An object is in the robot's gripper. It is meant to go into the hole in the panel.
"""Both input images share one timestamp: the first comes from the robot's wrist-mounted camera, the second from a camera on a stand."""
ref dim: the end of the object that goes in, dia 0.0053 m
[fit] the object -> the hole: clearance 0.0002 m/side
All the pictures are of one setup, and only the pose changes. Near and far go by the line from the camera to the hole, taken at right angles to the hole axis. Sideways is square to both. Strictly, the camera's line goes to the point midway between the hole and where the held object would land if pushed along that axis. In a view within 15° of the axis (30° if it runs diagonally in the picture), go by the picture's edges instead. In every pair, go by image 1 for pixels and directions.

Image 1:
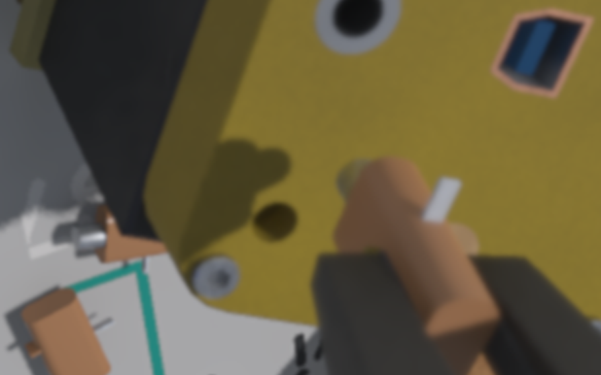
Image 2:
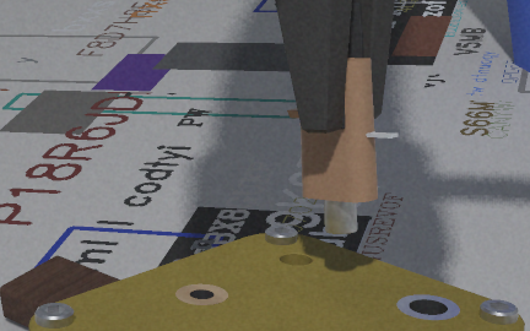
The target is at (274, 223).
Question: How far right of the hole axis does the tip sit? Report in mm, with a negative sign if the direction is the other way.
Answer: 10.8
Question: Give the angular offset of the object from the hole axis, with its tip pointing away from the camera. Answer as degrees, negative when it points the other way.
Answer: -3
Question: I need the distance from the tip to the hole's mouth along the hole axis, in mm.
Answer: 9.0

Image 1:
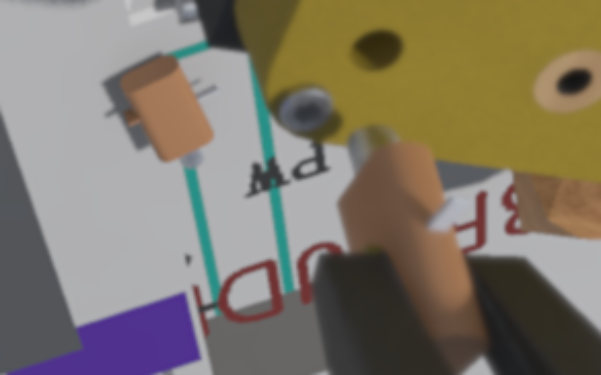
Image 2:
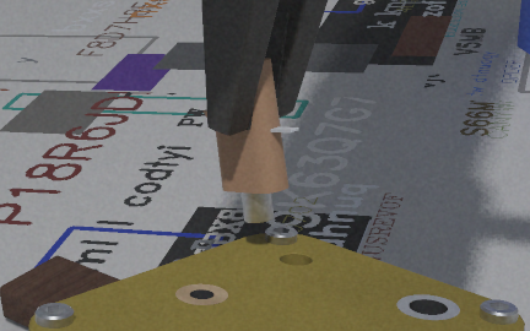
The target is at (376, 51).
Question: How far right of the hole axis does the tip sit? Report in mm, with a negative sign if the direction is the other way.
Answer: -4.2
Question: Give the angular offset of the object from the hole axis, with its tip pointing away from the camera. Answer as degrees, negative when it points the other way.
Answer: -10
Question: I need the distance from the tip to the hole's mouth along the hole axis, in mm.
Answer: 5.4

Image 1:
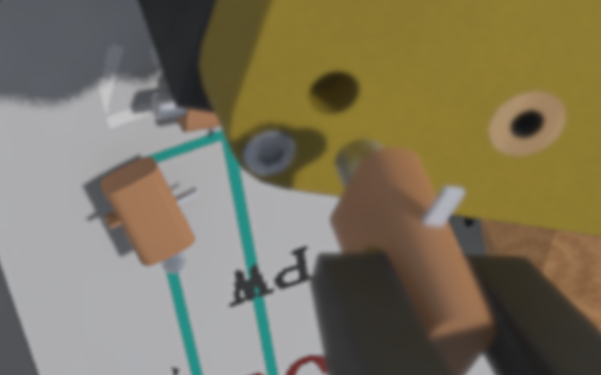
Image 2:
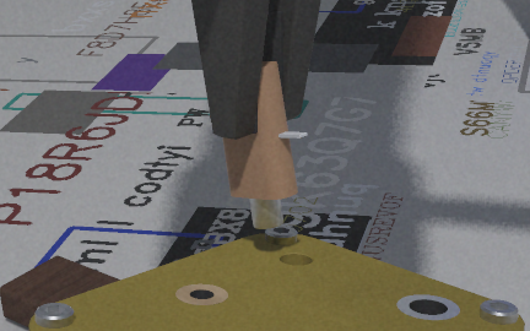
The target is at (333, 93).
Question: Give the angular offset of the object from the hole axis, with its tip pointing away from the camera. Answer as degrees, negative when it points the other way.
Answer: -10
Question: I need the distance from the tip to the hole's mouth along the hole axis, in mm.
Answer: 5.7
